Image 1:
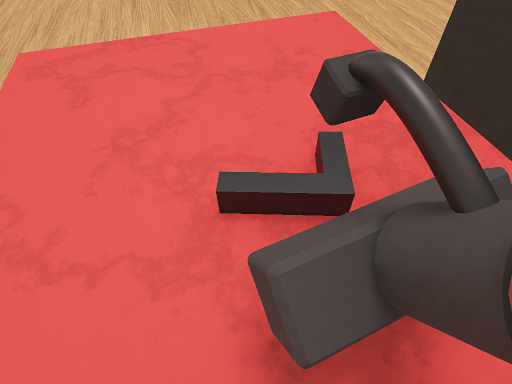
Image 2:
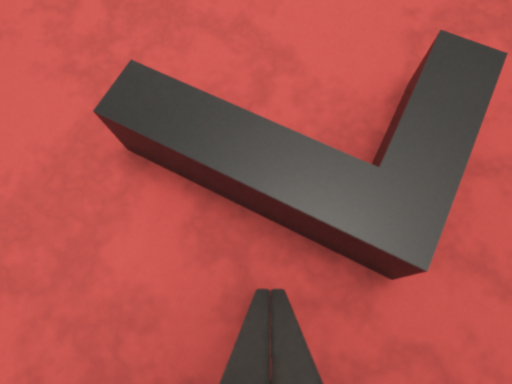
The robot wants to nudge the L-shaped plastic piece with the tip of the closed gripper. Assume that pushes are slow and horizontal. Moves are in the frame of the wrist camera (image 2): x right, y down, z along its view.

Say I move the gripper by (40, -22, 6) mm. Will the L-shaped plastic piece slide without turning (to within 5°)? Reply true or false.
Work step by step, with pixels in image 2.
The push goes from (270, 297) to (384, 230).
In image 2, it goes mostly right.
The center of mass is at (318, 156). Projected to the push's height, it's at (315, 165).
The push's line passes below the center of mass.
Pushing right, below the center of mass, turns it counterclockwise.
Answer: false

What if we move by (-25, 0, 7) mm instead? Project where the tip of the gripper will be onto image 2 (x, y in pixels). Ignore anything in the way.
(200, 291)

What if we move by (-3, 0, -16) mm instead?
(262, 314)

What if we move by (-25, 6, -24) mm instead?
(178, 347)
